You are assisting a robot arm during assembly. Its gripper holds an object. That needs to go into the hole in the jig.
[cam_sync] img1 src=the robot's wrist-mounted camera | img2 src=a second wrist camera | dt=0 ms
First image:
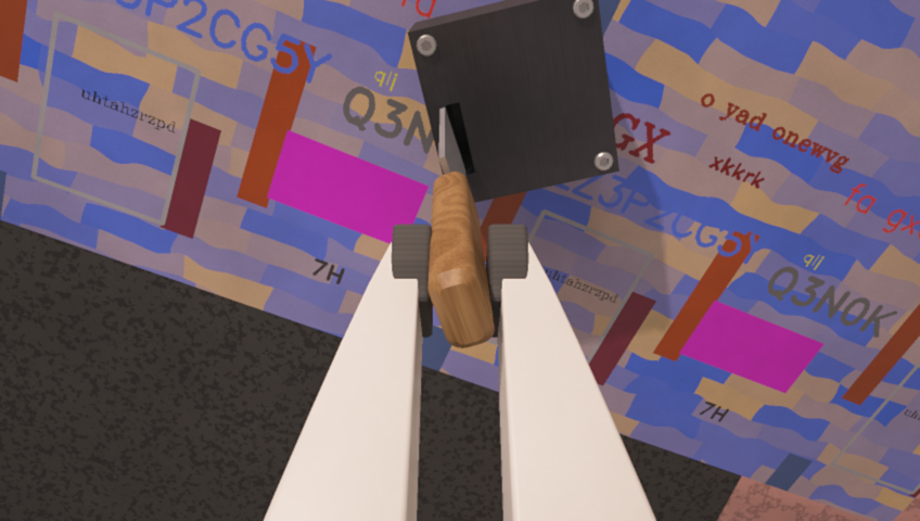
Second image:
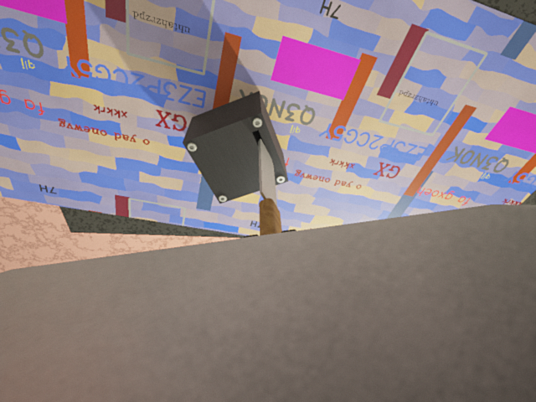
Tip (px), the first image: [452, 134]
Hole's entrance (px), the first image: [460, 139]
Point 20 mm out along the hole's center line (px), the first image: [461, 154]
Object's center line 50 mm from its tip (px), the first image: [454, 175]
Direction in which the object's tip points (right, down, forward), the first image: [-0.02, -0.42, 0.91]
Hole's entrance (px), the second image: [261, 145]
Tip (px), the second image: [265, 149]
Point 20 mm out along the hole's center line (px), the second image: [262, 158]
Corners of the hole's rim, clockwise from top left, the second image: [252, 132], [258, 129], [270, 158], [264, 160]
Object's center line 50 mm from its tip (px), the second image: [268, 186]
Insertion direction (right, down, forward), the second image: [-0.05, -0.62, 0.78]
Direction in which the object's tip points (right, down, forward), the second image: [-0.04, -0.62, 0.78]
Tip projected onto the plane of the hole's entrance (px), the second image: [265, 148]
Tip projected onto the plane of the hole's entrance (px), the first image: [452, 133]

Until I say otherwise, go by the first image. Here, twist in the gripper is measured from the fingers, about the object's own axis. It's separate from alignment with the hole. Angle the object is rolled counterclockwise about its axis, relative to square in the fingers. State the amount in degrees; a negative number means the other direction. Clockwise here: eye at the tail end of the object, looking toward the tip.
17.7

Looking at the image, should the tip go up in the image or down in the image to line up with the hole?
Down

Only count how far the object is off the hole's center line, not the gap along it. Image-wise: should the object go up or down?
Down

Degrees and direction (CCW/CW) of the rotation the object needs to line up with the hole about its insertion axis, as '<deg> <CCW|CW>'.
4.9 CW

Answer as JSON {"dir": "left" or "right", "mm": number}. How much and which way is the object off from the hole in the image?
{"dir": "left", "mm": 2.9}

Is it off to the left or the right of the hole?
left

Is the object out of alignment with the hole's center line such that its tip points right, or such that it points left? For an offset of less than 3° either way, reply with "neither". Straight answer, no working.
neither

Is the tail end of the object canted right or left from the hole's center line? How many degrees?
Right, 0.8°

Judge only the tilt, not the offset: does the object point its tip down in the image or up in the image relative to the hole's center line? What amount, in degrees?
Up, 0.1°

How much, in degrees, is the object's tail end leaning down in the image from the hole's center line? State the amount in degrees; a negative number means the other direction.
0.1
